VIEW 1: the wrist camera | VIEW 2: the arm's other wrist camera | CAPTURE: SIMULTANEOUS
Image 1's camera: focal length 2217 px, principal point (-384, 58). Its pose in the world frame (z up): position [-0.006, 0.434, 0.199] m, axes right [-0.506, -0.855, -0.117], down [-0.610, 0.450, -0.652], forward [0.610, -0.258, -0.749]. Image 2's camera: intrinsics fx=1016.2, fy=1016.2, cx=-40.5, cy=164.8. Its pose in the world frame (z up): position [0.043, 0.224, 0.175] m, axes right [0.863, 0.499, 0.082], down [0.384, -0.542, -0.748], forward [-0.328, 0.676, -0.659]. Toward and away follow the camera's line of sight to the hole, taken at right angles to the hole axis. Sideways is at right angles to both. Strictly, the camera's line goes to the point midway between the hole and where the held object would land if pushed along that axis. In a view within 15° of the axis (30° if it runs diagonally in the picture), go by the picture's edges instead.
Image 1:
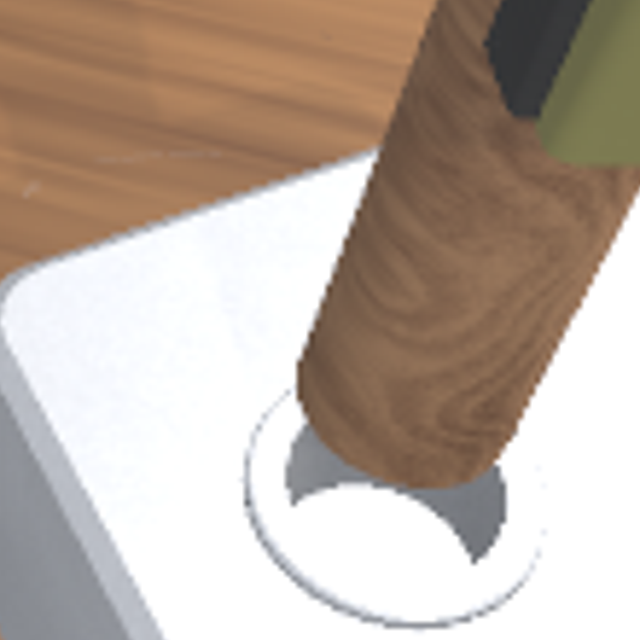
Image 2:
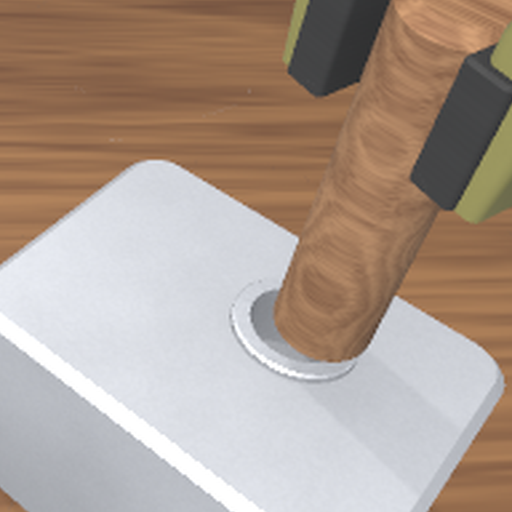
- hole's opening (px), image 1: (395, 485)
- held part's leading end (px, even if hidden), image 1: (395, 414)
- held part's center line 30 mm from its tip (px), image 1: (512, 154)
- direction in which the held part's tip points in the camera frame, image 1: [0.00, 0.69, 0.73]
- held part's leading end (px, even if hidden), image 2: (319, 328)
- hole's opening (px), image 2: (297, 324)
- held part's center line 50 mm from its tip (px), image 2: (418, 108)
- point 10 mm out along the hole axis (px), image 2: (315, 285)
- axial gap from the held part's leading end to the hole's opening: 3.7 mm
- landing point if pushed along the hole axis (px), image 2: (312, 342)
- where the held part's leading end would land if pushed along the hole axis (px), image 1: (388, 439)
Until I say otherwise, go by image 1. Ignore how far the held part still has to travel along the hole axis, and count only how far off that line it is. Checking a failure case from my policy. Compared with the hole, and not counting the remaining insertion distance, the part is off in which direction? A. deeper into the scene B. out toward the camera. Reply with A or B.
A
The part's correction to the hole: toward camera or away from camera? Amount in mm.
Toward camera, 3.8 mm.
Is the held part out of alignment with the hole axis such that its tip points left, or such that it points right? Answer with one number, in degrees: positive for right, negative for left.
-5
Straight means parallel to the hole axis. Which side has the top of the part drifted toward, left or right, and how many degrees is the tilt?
Right, 5°
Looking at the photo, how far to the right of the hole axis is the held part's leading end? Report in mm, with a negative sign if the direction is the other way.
-1.3
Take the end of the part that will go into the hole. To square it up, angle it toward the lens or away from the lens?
Away from the lens
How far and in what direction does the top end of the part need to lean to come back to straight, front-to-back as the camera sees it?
5° toward the camera
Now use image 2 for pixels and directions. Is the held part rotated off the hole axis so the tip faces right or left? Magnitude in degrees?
right, 1°
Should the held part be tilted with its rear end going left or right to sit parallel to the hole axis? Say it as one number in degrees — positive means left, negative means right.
-1
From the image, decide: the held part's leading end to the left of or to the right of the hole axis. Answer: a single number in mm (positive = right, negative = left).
3.3
